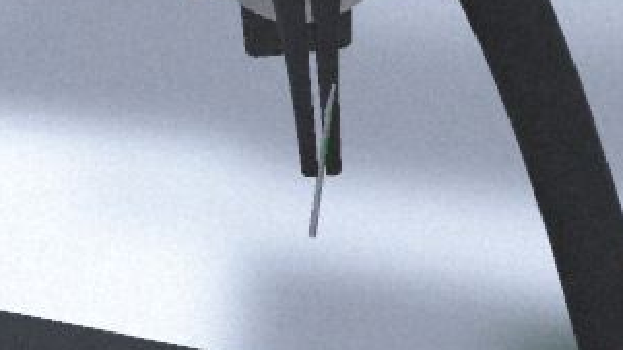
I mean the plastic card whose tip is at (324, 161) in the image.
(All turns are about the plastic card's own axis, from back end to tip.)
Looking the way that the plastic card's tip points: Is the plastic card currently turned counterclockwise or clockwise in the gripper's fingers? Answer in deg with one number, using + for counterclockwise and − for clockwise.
10
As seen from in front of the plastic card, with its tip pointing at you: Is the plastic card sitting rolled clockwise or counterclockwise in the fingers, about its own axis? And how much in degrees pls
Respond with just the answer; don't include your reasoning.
clockwise, 10 degrees
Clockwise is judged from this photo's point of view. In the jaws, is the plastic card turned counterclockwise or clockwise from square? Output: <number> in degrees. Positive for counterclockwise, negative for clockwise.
-10
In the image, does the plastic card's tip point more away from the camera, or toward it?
toward
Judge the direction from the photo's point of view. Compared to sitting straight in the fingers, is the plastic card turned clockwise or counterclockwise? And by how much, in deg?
clockwise, 10 degrees
